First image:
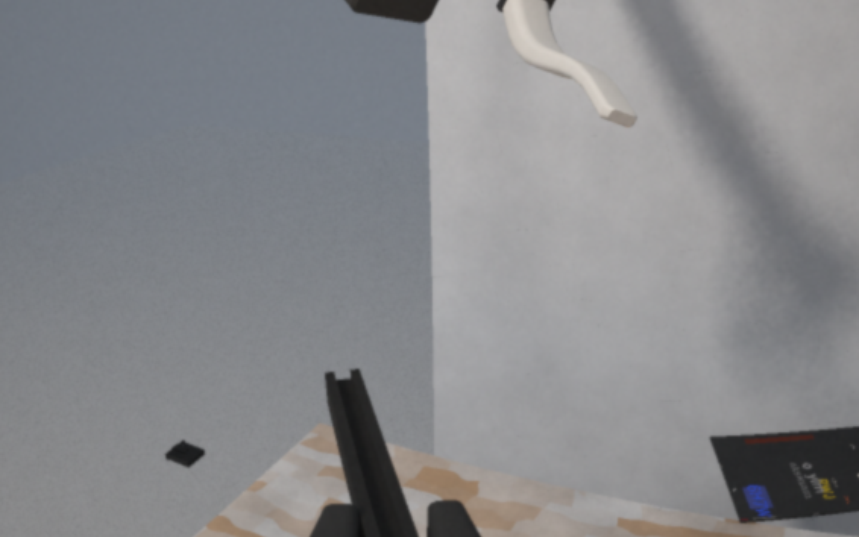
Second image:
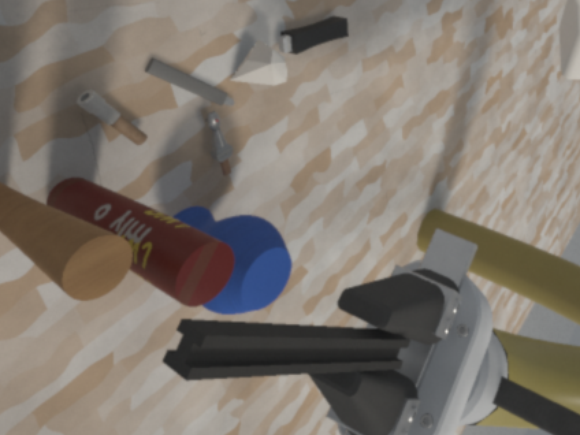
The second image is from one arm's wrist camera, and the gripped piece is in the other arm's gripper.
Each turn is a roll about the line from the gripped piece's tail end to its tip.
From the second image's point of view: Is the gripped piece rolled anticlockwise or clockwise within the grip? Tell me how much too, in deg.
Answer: 1° clockwise
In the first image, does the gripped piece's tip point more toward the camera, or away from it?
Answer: away
